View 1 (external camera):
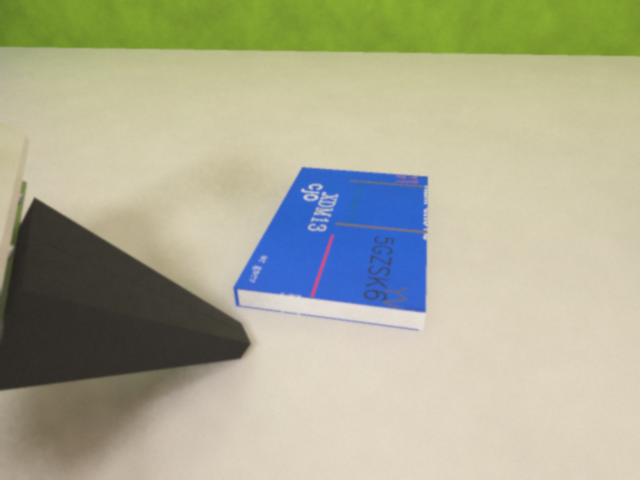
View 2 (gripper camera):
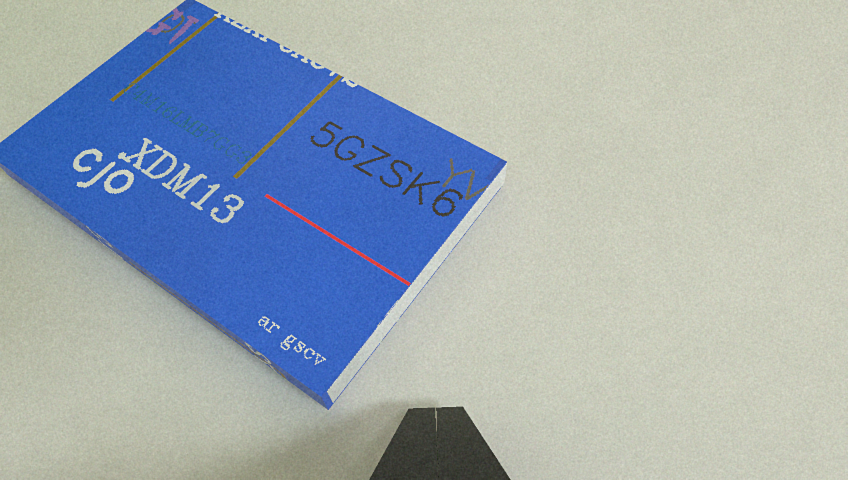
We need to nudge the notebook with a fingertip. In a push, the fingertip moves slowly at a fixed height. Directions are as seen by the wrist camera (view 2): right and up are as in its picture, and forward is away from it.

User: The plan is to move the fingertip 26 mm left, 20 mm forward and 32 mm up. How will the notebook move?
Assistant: It slides along with almost no turn.

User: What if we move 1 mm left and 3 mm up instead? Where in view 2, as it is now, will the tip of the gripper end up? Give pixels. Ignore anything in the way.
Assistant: [432, 406]
